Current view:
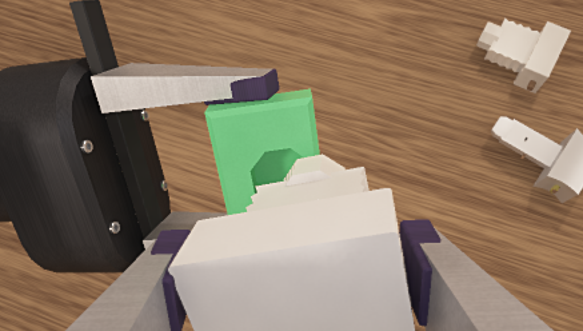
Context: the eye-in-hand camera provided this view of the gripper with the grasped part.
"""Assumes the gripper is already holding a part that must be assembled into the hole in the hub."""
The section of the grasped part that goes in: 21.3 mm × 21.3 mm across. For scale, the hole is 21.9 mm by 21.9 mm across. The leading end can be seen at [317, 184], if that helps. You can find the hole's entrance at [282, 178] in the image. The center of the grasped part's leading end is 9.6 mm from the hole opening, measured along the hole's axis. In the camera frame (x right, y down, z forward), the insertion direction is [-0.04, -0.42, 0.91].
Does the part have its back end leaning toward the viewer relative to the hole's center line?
no
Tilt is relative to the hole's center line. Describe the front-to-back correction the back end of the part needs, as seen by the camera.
Leaning toward the camera
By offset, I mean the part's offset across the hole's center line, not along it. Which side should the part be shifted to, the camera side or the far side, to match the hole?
The far side, 0.9 mm.
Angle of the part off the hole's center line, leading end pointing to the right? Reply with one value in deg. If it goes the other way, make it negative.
7.8
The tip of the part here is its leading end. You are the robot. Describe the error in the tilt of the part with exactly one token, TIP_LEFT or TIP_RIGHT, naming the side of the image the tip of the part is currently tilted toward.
TIP_RIGHT
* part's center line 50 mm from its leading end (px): [302, 265]
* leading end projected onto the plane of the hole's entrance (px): [315, 174]
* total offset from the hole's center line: 12.1 mm
